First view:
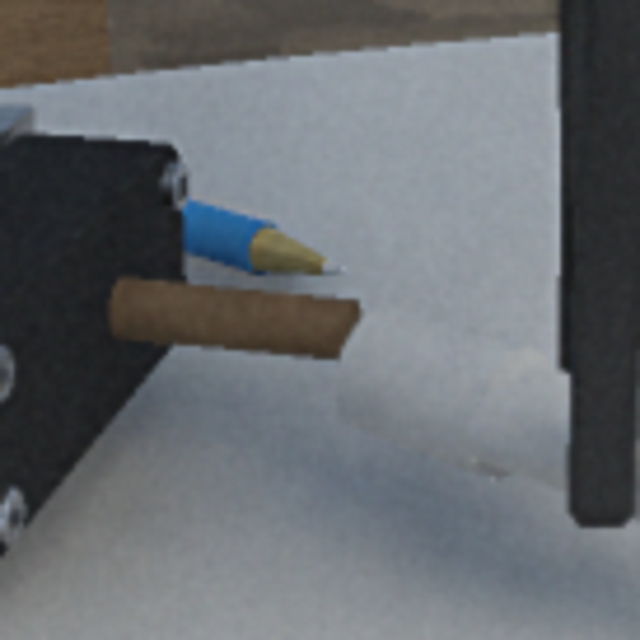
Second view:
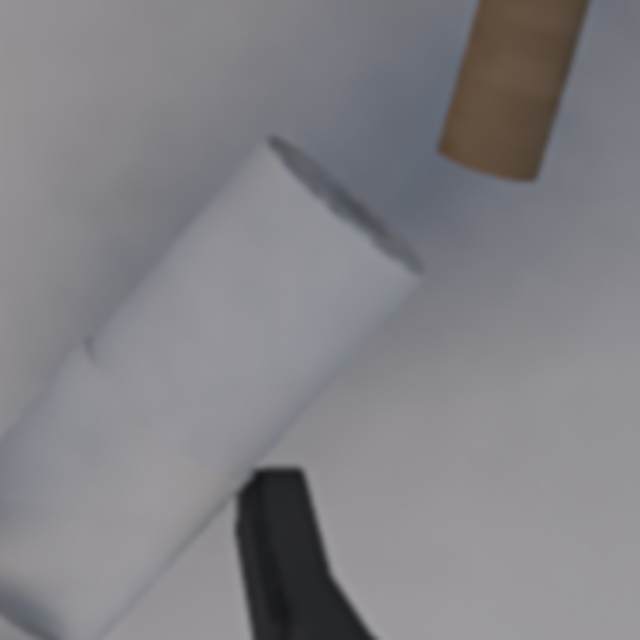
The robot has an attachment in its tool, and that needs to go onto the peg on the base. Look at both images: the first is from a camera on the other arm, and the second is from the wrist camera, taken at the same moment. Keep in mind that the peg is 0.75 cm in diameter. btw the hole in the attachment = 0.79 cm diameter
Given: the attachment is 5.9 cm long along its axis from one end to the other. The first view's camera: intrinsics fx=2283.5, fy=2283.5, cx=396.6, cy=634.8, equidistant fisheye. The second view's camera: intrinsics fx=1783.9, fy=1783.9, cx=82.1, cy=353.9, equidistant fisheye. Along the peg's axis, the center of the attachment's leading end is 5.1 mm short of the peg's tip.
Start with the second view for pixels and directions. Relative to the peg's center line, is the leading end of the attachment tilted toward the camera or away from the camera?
Away

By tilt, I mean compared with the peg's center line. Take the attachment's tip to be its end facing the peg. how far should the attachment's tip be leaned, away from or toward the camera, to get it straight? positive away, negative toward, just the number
-8°

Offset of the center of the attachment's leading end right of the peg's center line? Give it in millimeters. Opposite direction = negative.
-8.6

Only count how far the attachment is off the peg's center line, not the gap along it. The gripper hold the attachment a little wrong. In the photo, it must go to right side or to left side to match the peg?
Right side

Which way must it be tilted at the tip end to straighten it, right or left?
left

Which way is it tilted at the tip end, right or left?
right
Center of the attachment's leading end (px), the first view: [376, 367]
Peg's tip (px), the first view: [353, 331]
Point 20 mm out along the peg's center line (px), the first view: [518, 348]
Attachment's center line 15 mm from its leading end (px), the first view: [479, 401]
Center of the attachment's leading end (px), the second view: [348, 202]
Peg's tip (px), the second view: [487, 163]
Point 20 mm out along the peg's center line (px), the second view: [408, 418]
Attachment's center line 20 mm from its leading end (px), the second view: [168, 409]
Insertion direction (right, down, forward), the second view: [0.22, -0.91, -0.36]
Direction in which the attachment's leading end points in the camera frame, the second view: [0.62, -0.73, -0.28]
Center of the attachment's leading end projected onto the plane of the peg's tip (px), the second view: [367, 134]
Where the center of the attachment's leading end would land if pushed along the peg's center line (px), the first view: [333, 362]

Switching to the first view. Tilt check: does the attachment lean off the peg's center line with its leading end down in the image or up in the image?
Up
